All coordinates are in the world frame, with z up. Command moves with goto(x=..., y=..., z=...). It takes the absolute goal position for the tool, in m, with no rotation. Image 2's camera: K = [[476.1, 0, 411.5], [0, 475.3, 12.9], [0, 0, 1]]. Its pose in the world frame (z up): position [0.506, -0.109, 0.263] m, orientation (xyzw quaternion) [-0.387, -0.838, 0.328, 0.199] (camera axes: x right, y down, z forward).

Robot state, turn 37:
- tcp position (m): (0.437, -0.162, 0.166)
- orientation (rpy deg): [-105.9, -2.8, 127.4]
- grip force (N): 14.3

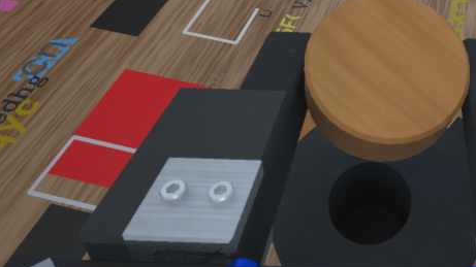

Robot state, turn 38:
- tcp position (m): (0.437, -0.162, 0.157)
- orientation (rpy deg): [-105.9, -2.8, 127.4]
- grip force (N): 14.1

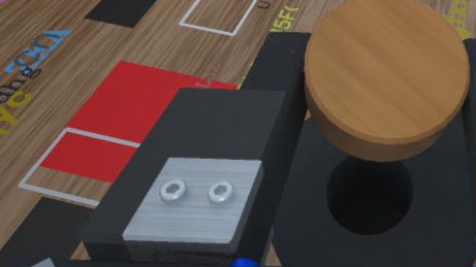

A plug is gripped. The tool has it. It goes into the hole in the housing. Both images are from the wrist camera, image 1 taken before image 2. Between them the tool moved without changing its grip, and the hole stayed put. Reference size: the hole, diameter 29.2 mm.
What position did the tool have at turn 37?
(0.437, -0.162, 0.166)

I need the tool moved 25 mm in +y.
goto(x=0.437, y=-0.137, z=0.157)

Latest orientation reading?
[-105.9, -2.8, 127.4]
